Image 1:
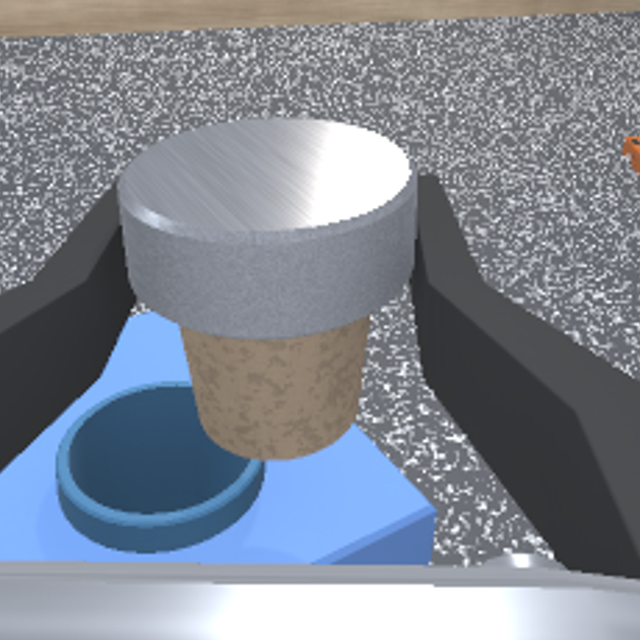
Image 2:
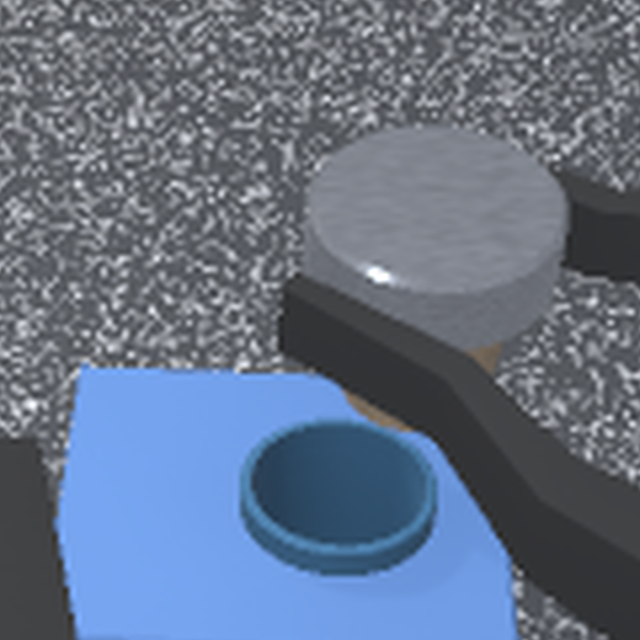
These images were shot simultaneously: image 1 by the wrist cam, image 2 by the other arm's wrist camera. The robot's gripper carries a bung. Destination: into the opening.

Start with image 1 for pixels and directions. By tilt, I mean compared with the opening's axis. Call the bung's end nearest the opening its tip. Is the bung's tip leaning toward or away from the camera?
It's leaning away from the camera.
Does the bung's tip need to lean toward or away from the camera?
It needs to lean toward the camera.
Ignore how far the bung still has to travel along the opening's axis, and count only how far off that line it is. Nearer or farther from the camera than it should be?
nearer
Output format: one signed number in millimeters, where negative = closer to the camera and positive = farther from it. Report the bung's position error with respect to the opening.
-4.4
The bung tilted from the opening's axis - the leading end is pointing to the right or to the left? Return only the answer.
Right
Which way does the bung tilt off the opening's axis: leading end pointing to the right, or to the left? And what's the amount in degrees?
4° right
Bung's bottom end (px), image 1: (279, 400)
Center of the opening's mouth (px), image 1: (163, 443)
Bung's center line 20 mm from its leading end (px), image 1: (274, 282)
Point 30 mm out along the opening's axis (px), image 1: (158, 268)
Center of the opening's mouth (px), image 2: (338, 482)
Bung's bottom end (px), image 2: (412, 380)
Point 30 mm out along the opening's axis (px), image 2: (350, 337)
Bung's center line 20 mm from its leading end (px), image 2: (425, 287)
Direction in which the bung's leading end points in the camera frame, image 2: [0.07, 0.68, 0.73]
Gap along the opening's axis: 10.3 mm
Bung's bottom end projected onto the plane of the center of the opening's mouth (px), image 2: (407, 427)
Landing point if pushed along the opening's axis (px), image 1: (277, 457)
